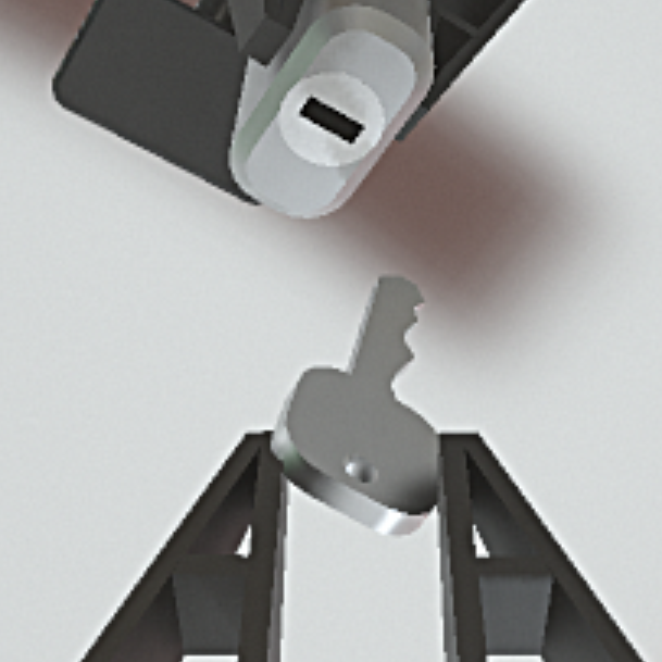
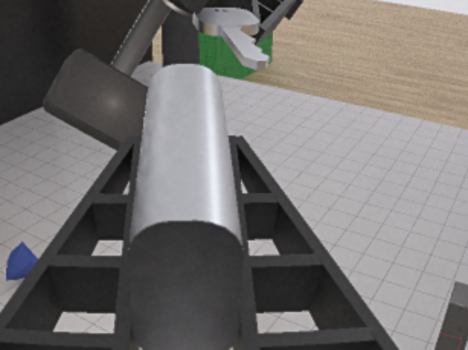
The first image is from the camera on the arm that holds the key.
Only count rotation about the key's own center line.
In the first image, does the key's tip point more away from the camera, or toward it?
away
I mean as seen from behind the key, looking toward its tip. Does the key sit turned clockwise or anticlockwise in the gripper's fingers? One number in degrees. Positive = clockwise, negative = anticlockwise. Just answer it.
29
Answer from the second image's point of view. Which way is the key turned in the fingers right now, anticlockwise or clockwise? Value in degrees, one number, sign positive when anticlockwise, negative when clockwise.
29
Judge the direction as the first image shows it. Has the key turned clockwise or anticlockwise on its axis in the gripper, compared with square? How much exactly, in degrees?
29 degrees clockwise
